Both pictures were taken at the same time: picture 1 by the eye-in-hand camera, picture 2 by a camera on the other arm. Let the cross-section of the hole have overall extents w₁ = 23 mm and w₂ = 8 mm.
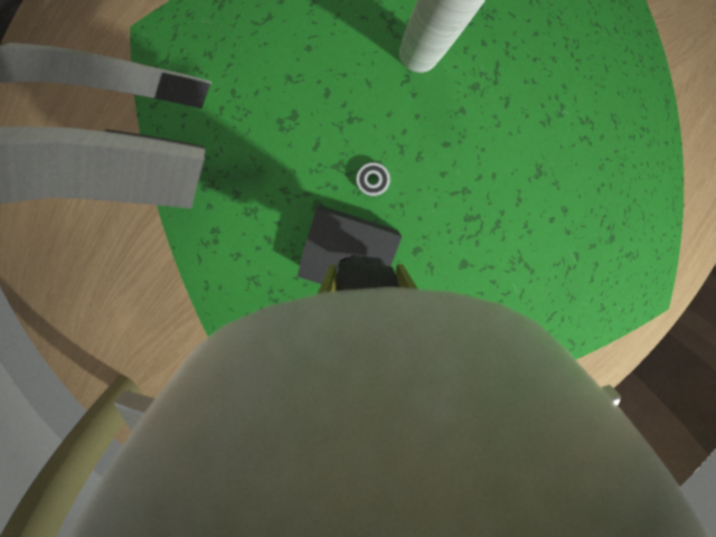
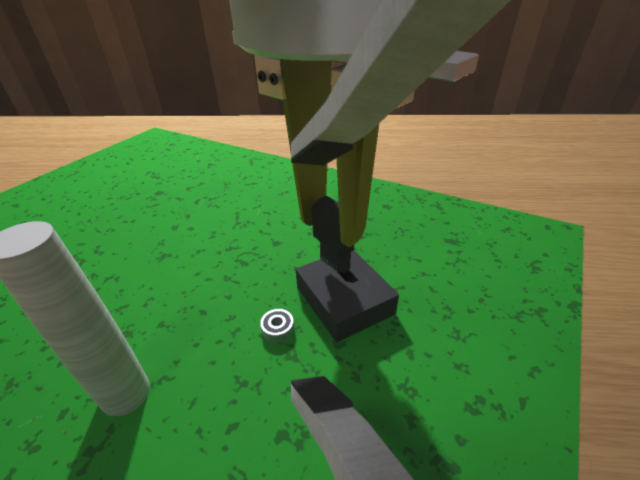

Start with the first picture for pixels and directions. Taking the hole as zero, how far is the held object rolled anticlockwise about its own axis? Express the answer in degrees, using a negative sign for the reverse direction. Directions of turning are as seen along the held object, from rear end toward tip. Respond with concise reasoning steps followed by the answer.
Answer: Across its tip, its midline runs from (345, 260) to (385, 264)
Matched to the hole, that would run from (346, 256) to (384, 268)
So it's rolled about 12° anticlockwise
Final answer: 12
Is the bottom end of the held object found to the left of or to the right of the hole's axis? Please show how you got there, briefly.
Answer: Tip at (365, 262), hole at (357, 266)
Gap along the axis ≈ 8.9 mm
Pushed straight in, it lands at (364, 257)
Its miss has a component of 7.4 px to the right
Scale that way ≈ 1.68 px/mm
Offset = 7.4 / 1.68 = 4.4 mm
Final answer: Right
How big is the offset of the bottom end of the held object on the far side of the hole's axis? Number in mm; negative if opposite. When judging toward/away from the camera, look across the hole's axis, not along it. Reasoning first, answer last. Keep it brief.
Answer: The first picture: tip at (365, 262), hole at (357, 266)
The second picture: tip at (333, 262), hole at (344, 271)
Let g be the gap along the axis, d the offset away from the first picture's camera, and s the offset to the right in the first picture
s ≈ 4.4 mm
In the first picture it looks -2.4 mm out along the axis: 0.33 g + 0.94 d - 0.04 s = -2.4
In the second picture it looks 5.4 mm out along the axis: 0.73 g + 0.54 d + 0.42 s = 5.4
Solving: g = 8.9 mm, d = -5.5 mm
Final answer: -5.5
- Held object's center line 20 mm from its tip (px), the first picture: (366, 275)
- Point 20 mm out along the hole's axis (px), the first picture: (357, 279)
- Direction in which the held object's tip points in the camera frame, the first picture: [0.00, -0.32, 0.95]
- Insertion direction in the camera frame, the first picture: [0.00, -0.32, 0.95]
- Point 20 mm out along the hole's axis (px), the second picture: (344, 247)
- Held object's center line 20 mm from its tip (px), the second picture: (333, 237)
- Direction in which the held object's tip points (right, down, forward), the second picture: [0.04, 0.78, 0.63]
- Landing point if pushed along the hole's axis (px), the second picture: (333, 273)
